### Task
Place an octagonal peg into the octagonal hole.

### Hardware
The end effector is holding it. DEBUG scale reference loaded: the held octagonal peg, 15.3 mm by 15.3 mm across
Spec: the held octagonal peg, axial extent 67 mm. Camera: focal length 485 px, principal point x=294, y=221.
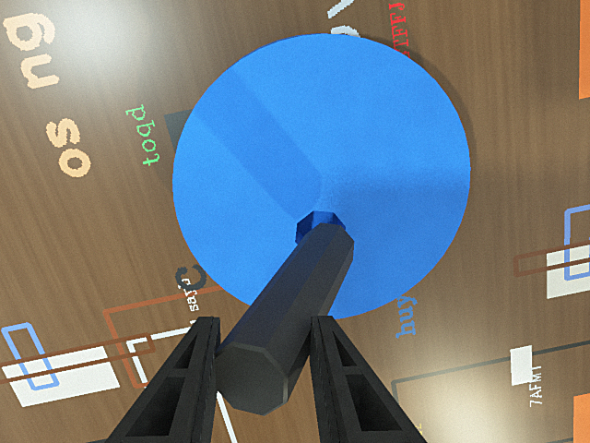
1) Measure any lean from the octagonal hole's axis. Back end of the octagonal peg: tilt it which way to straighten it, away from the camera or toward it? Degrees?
Away from the camera, 7°

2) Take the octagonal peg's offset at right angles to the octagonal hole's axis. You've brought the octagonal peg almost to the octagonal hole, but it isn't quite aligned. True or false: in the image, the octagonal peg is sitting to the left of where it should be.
False

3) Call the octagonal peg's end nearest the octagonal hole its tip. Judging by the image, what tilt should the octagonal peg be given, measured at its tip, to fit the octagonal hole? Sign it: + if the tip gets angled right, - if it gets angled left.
-19°
